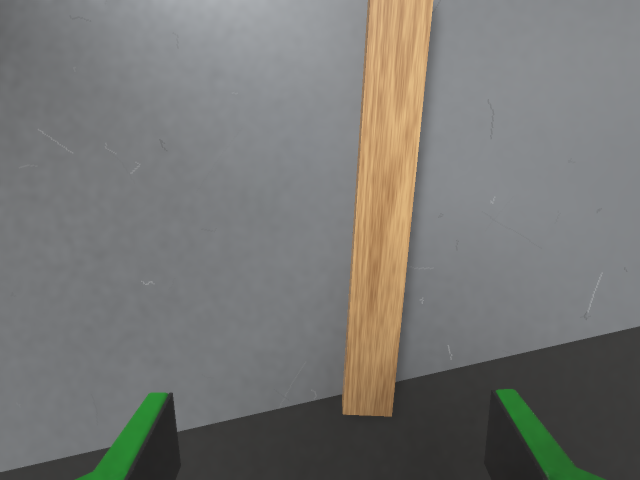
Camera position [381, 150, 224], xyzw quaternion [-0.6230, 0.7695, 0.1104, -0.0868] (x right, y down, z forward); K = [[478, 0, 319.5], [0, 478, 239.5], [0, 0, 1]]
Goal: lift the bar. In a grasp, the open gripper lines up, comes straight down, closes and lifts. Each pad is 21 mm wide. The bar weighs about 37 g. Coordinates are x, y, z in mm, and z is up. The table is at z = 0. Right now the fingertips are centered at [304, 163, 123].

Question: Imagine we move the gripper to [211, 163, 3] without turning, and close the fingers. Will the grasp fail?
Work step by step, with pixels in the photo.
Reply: Open fingertips: [291, 426] and [433, 425]
Their height above the table: 3 mm
Way in: clear.
Between the pads: nothing. They close 2 mm to the side of it.
Answer: Yes

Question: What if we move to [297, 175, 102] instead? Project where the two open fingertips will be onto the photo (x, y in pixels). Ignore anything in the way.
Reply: [167, 407] and [426, 405]

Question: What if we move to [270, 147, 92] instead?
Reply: [282, 444] and [517, 442]

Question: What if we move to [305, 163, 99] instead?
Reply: [199, 371] and [459, 369]
